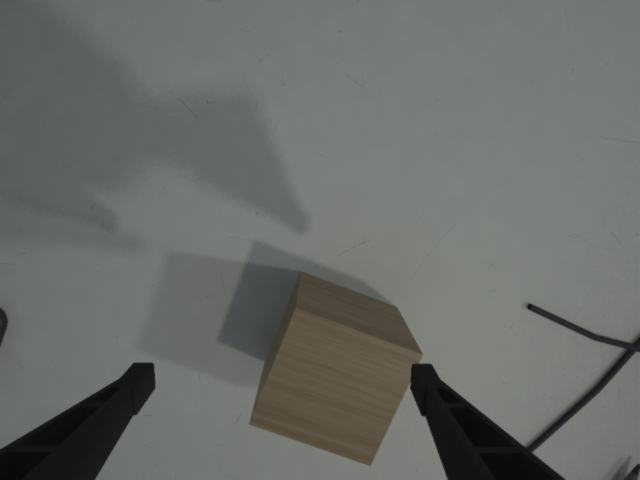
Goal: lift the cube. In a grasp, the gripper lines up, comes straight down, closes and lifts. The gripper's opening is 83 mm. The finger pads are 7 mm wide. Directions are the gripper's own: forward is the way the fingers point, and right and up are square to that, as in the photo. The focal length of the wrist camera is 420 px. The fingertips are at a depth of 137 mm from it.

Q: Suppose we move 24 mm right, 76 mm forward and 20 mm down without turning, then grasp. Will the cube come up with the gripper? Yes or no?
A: Yes

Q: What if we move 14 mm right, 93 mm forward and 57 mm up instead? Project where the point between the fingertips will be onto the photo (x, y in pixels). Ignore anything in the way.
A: (323, 183)

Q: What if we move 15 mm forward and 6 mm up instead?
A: (286, 339)
